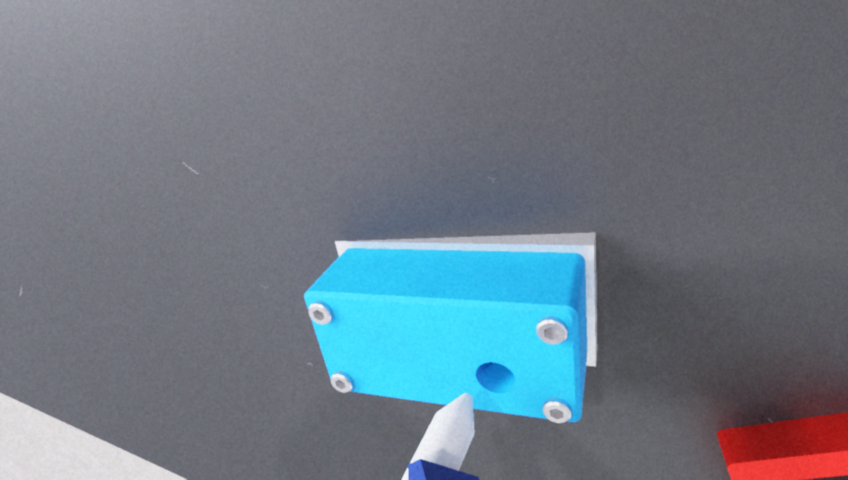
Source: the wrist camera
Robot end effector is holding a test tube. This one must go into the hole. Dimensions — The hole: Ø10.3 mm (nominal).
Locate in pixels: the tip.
x=467, y=396
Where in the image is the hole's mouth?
x=495, y=378
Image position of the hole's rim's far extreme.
x=490, y=391
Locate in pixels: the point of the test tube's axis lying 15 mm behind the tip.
x=443, y=448
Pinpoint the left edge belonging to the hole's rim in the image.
x=476, y=370
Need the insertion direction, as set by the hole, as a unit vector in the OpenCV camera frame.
[0.33, -0.47, 0.82]
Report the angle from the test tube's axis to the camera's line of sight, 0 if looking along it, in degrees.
53°
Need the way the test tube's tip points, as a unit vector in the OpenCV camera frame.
[0.42, -0.51, 0.76]
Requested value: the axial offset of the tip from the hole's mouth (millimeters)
9 mm
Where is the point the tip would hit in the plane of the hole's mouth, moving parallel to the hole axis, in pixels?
x=476, y=371
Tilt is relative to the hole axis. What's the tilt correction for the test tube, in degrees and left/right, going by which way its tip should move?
5° left
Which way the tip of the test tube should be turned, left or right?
It should be turned to the left.
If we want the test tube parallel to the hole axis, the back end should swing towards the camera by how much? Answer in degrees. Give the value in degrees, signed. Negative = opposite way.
+4
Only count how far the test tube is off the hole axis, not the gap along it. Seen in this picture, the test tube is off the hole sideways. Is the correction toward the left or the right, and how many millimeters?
Toward the right, 5 mm
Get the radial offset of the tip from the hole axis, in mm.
5 mm
